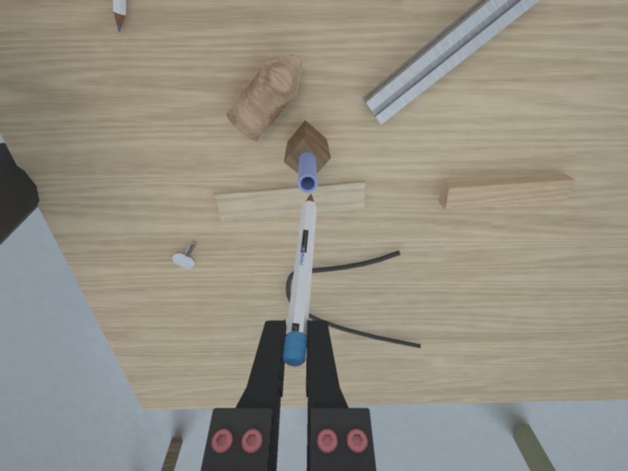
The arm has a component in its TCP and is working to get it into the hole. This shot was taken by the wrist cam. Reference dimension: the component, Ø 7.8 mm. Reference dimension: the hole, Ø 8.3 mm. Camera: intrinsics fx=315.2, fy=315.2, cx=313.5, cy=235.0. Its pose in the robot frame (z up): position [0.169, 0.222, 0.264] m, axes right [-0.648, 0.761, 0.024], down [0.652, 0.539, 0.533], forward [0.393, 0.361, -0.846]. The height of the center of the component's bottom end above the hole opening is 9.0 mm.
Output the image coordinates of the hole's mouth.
(307, 183)
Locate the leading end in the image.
(310, 194)
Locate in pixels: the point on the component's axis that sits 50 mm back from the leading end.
(304, 258)
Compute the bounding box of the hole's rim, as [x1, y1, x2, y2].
[300, 177, 314, 190]
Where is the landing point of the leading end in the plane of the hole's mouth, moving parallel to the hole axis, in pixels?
(310, 187)
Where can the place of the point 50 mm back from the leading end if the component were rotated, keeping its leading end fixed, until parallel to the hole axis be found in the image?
(312, 242)
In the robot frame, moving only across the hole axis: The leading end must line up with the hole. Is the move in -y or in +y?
-y
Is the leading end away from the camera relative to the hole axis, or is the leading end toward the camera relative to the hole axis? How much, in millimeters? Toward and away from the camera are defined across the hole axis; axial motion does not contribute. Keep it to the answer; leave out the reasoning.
Away, 2.6 mm
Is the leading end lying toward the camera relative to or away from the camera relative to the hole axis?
Away
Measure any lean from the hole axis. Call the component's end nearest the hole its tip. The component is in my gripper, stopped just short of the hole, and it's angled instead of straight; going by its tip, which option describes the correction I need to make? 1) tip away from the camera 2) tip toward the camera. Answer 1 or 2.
1
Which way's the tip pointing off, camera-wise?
Toward the camera.
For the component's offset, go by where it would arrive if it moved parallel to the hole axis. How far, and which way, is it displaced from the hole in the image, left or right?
1.7 mm right
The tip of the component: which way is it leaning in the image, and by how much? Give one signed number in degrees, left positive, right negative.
-4.5°
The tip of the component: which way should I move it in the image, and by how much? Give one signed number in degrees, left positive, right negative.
4.5°
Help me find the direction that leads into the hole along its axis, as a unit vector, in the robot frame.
[0.00, 0.00, -1.00]
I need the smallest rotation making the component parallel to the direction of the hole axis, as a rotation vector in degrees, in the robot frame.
[4, -11, 0]
